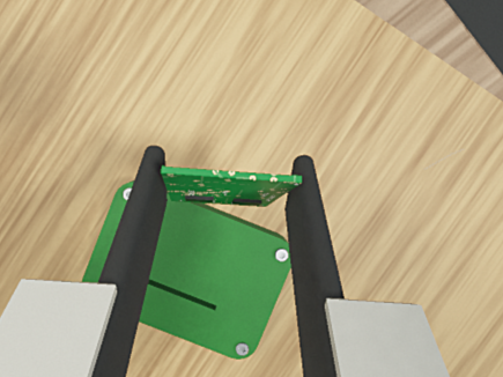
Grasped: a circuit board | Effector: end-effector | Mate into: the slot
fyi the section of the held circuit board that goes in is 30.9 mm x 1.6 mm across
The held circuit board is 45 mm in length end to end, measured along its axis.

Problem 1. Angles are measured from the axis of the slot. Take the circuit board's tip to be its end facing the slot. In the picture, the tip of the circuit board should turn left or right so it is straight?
right
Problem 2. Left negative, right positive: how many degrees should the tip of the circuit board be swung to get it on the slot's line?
5°
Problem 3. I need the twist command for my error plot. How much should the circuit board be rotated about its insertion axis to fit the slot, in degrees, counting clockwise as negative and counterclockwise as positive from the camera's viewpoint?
-18°
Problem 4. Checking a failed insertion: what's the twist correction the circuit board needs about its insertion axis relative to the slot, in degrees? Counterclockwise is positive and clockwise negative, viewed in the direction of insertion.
-18°
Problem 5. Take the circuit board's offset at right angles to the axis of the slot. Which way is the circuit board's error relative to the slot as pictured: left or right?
Right
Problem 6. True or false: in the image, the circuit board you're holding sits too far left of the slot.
False
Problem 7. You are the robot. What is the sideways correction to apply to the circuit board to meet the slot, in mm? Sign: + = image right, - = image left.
-16.3 mm
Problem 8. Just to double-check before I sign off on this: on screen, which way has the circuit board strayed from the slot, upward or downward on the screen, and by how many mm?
Upward, 39.4 mm
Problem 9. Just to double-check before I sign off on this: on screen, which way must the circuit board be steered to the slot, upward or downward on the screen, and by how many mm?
Downward, 39.4 mm
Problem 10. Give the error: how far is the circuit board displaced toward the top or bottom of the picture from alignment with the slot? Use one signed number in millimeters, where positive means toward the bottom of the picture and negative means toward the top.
-39.4 mm
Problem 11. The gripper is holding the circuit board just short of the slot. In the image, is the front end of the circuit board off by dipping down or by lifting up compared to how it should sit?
down
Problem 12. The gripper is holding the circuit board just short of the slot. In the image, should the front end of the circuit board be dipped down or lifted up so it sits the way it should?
up
